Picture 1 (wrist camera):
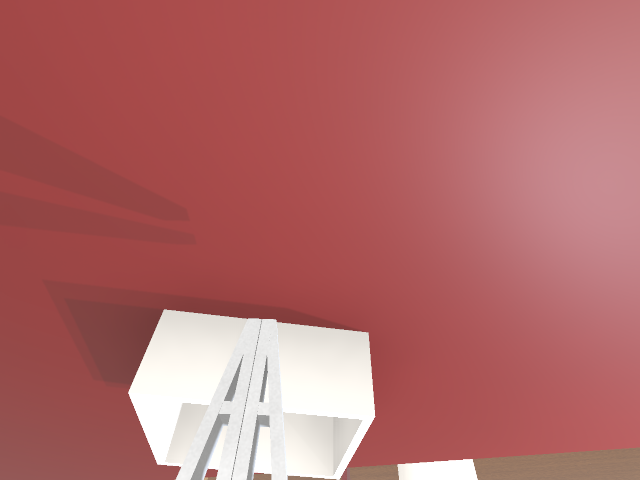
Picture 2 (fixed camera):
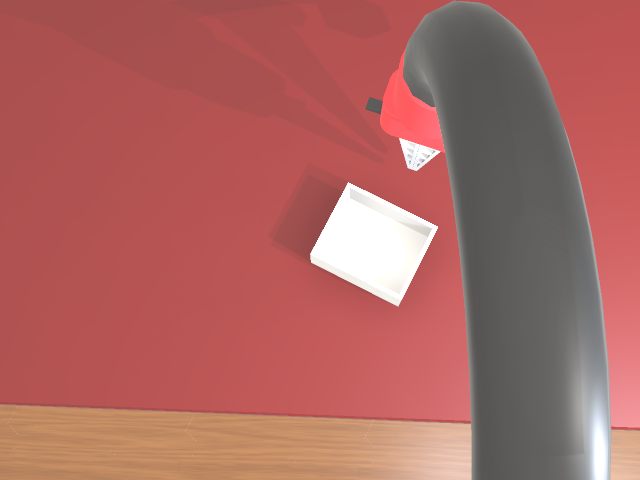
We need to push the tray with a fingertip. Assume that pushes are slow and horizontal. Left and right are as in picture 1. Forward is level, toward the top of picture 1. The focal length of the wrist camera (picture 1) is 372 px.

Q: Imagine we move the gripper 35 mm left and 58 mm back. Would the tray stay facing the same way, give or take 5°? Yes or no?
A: No
